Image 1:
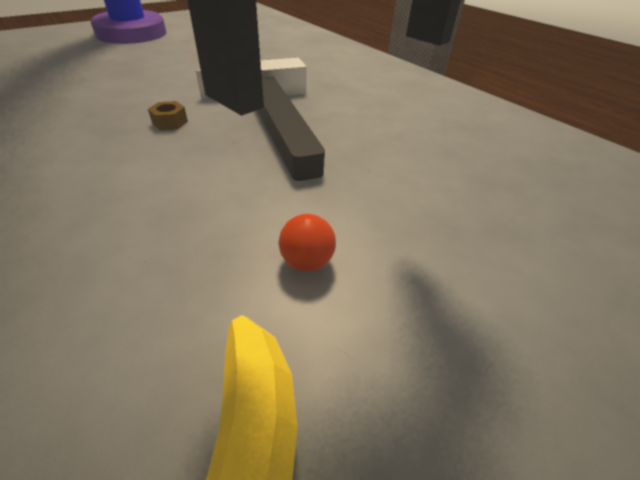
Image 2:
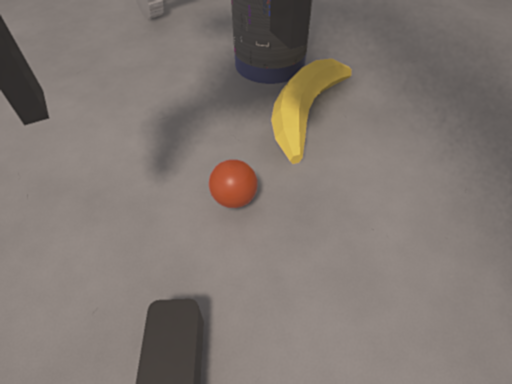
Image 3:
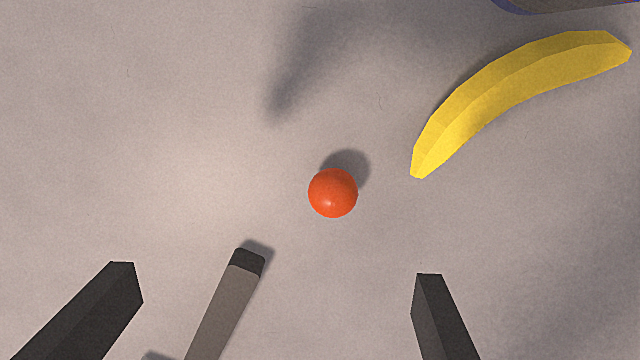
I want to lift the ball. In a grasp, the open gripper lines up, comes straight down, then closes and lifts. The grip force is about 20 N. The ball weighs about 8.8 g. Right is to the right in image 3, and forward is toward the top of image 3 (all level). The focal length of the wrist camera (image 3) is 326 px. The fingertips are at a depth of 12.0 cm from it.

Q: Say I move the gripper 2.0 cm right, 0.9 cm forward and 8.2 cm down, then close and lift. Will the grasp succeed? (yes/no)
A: yes

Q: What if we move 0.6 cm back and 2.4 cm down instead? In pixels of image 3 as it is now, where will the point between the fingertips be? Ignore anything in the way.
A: (284, 260)

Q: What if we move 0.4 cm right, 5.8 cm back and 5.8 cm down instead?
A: (303, 297)

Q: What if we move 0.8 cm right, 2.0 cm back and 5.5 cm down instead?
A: (308, 247)

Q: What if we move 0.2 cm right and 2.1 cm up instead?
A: (267, 336)
